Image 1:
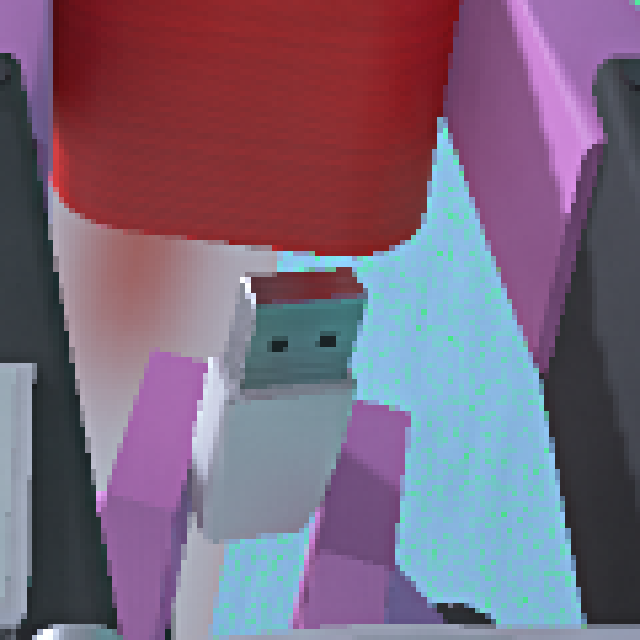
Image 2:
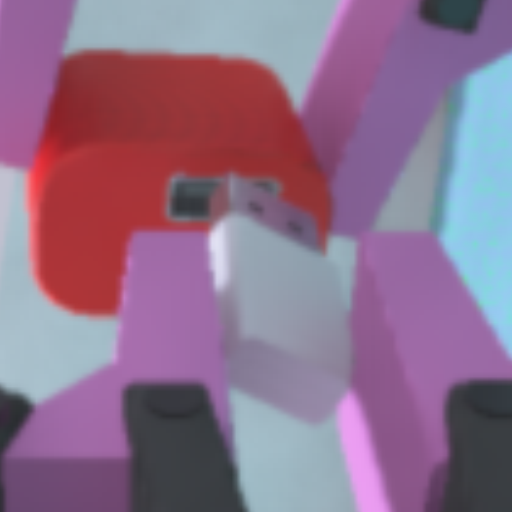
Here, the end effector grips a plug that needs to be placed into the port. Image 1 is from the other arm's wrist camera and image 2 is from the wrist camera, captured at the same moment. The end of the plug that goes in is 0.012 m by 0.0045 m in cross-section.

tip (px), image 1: [305, 284]
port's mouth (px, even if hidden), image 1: [277, 213]
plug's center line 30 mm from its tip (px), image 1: [255, 487]
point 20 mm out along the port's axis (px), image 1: [261, 365]
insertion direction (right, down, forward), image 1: [0.01, -0.86, -0.52]
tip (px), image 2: [261, 208]
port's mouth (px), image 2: [222, 200]
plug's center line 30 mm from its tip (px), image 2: [280, 355]
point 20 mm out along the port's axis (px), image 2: [247, 283]
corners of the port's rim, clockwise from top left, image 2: [173, 178], [276, 183], [270, 221], [169, 216]
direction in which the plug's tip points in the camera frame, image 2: [0.05, -0.58, 0.81]
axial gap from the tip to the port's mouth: 6.6 mm
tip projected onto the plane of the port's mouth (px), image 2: [253, 183]
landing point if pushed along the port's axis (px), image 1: [311, 232]

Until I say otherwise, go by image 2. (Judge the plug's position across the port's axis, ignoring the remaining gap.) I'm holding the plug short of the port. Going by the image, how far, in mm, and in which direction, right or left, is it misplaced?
4.1 mm, right

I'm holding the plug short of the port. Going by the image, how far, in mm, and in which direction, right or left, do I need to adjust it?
4.1 mm, left

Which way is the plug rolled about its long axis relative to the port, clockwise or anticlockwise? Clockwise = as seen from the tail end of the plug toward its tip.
clockwise

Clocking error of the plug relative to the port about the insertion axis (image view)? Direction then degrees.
CW 24 deg

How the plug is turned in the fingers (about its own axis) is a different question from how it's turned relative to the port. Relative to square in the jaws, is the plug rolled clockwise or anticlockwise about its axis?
clockwise

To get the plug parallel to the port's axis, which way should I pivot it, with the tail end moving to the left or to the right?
right

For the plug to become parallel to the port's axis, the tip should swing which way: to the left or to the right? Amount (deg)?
left, 5°

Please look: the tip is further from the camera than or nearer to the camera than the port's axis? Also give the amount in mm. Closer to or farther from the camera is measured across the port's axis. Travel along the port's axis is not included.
nearer, 0.8 mm

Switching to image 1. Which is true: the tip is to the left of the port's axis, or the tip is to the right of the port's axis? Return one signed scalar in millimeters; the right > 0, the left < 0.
3.5

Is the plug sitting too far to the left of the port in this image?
No
